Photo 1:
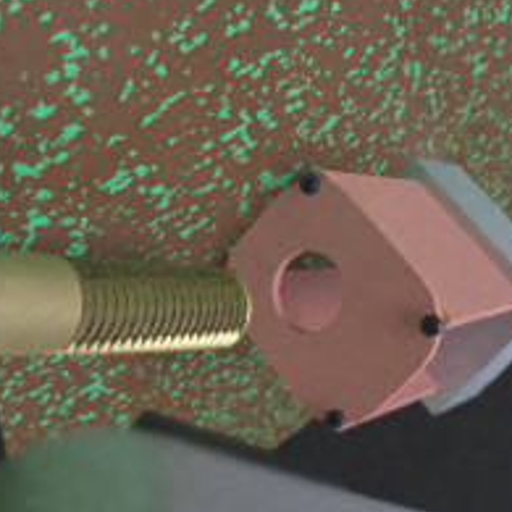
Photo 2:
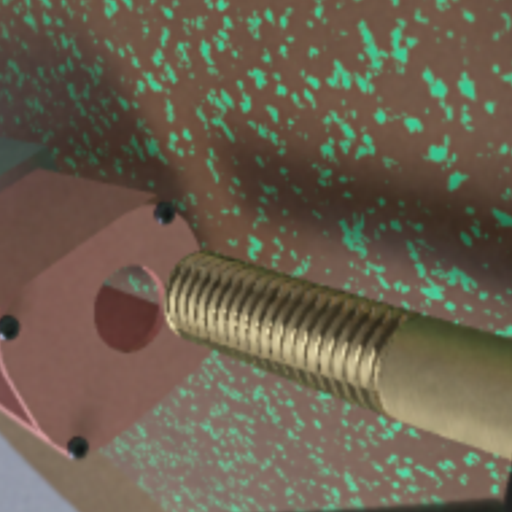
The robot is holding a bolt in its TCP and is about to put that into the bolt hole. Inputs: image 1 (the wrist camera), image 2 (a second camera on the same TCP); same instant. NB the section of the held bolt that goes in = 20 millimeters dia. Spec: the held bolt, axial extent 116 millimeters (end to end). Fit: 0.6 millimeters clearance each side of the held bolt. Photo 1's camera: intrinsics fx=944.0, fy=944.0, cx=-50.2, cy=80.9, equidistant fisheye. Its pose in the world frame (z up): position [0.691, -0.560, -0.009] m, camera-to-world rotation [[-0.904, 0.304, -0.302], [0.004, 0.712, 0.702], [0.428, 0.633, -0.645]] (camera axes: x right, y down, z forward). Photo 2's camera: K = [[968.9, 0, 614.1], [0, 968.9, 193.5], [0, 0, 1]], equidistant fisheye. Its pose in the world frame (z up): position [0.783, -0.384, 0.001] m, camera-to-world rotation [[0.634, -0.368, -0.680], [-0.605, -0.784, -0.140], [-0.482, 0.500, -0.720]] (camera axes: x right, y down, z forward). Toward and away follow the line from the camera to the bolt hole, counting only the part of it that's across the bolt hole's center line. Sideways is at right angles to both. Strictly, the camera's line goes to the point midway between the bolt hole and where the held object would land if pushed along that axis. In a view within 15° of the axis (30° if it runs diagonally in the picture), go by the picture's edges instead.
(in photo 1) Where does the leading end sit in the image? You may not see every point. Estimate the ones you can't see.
(217, 309)
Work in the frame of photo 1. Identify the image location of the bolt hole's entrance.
(307, 291)
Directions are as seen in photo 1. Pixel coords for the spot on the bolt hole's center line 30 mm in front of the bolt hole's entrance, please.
(245, 297)
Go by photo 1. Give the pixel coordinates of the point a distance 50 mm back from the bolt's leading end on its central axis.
(80, 305)
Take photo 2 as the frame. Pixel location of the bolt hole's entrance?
(131, 309)
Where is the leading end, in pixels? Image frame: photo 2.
(196, 294)
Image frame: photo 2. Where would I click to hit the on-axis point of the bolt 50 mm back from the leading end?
(367, 352)
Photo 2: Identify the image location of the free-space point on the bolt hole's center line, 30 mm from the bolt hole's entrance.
(202, 336)
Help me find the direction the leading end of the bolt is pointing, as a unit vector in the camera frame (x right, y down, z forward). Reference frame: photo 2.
[-0.88, -0.15, 0.44]
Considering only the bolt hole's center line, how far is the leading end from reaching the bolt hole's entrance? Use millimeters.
28.7 mm
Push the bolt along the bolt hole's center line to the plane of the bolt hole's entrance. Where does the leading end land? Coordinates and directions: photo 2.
(128, 271)
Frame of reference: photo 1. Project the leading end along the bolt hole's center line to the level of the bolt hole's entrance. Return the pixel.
(278, 302)
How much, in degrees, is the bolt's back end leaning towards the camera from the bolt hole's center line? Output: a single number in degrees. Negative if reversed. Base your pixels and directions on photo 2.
-4
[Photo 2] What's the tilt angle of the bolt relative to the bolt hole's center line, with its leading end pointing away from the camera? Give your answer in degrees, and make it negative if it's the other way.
-4
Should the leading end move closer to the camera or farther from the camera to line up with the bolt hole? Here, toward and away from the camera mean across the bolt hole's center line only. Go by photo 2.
farther
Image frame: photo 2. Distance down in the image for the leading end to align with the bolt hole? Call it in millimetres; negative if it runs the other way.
+8.2
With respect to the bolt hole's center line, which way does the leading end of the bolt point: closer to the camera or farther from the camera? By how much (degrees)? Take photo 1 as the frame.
farther, 2 degrees
